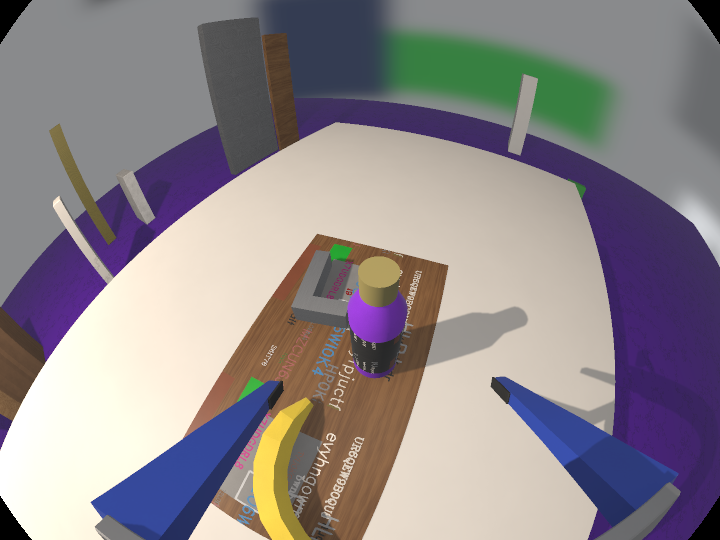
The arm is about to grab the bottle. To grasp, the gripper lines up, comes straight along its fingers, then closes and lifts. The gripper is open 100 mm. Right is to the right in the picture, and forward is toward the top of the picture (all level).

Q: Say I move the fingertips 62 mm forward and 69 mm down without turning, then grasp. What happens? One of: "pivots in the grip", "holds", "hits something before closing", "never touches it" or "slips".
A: slips
